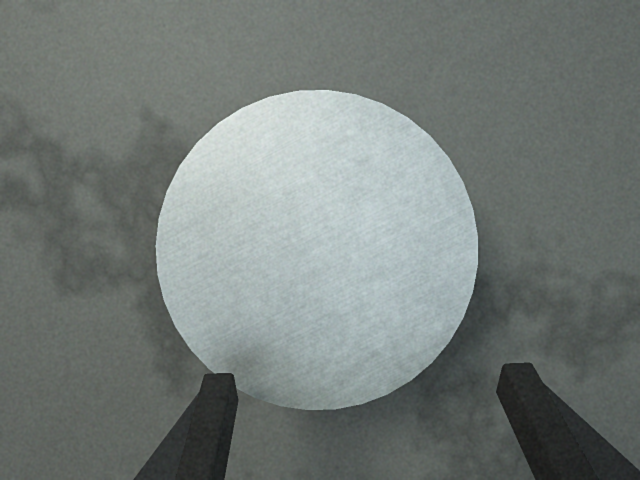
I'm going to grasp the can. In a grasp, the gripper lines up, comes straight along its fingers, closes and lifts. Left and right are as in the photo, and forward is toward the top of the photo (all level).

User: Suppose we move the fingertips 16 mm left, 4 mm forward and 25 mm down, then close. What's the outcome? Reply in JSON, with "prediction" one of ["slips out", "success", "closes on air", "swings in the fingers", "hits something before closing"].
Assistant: {"prediction": "hits something before closing"}

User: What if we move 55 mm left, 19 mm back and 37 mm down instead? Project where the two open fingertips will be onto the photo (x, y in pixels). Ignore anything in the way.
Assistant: (97, 393) and (289, 386)

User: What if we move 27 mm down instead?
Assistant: (253, 350) and (463, 342)

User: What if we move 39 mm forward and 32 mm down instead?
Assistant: (253, 224) and (461, 216)

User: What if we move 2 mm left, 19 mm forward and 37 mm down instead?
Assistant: (251, 284) and (448, 277)

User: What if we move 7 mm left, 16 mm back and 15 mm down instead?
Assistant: (222, 419) and (448, 411)
